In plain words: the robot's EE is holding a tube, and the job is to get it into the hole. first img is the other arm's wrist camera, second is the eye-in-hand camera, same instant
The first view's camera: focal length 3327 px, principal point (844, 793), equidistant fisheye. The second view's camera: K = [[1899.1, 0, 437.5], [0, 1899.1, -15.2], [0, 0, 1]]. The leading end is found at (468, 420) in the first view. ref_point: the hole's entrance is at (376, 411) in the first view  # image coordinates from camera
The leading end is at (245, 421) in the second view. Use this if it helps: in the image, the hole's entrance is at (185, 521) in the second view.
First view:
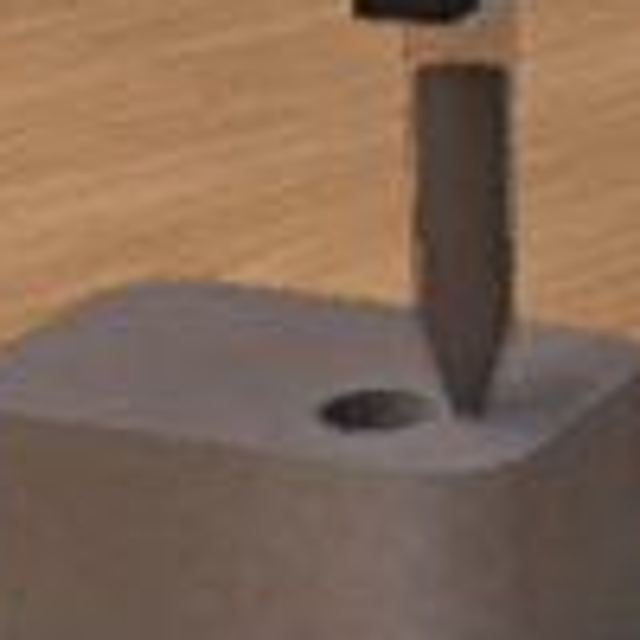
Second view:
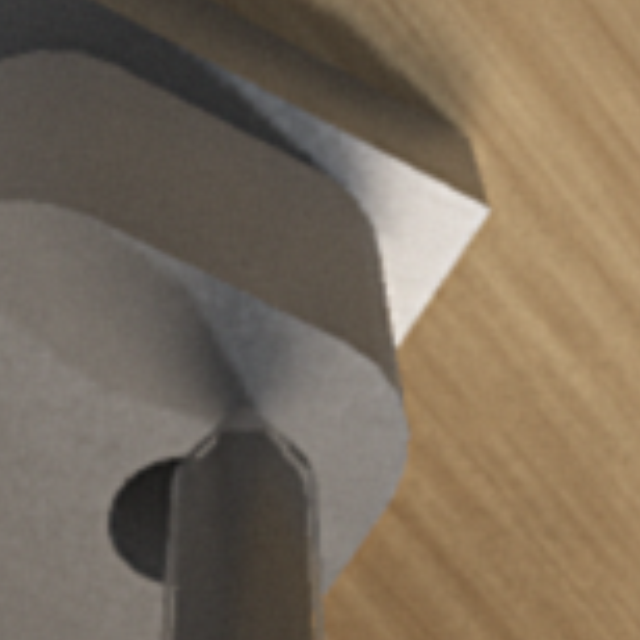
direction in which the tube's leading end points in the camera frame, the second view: [-0.09, -0.33, 0.94]
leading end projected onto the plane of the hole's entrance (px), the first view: (469, 422)
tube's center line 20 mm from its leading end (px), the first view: (463, 236)
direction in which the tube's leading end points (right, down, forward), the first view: [-0.01, 0.89, 0.45]
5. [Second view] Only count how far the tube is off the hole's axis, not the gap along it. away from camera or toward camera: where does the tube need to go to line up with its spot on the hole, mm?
away from camera, 9.6 mm
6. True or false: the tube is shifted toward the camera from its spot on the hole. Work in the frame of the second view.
True
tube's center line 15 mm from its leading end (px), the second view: (244, 532)
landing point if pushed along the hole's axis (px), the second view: (245, 420)
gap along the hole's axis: 0.2 mm
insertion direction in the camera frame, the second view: [-0.10, -0.34, 0.94]
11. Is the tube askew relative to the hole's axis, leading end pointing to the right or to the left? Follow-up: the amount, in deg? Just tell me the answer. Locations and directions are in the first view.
1 degree left
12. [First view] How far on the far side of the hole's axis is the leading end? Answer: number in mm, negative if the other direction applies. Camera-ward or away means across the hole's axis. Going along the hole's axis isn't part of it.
-4.7
